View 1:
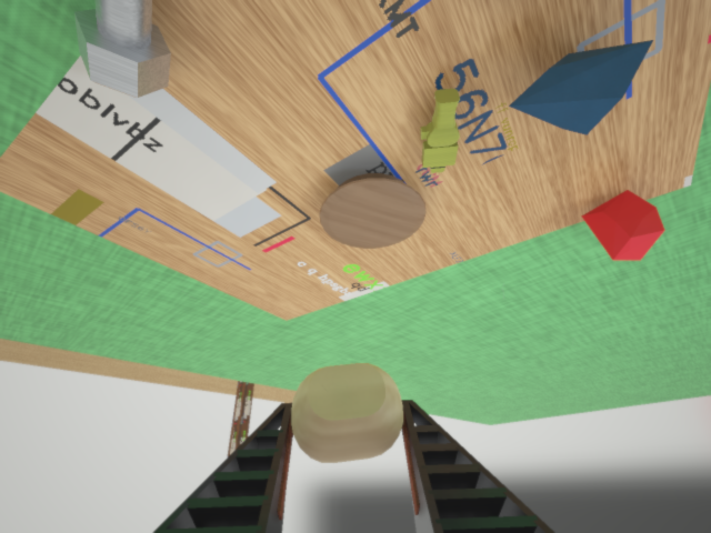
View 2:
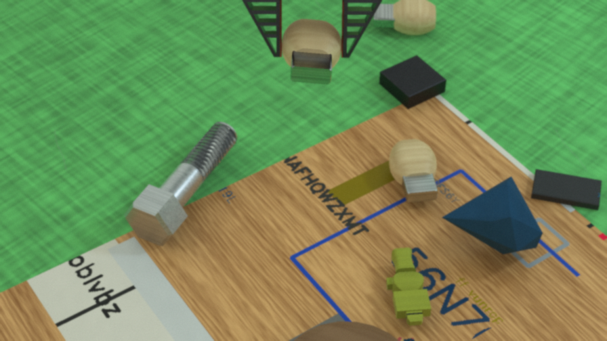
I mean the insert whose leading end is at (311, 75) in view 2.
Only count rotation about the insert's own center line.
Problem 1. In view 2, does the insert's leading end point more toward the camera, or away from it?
toward

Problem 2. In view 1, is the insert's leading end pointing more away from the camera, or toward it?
away

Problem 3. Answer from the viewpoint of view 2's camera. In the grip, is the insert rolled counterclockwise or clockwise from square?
clockwise
